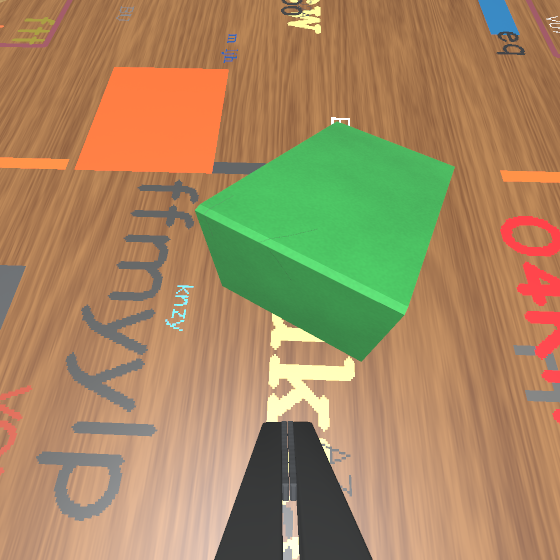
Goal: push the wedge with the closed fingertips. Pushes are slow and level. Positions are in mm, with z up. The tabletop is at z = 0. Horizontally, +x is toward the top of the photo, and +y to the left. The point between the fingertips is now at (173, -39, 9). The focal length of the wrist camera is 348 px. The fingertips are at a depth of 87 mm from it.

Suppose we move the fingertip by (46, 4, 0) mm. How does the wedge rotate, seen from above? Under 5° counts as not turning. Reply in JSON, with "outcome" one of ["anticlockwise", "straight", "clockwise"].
{"outcome": "clockwise"}

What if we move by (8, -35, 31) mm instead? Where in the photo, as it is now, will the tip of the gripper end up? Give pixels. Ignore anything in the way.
(481, 370)

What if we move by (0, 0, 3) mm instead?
(287, 426)
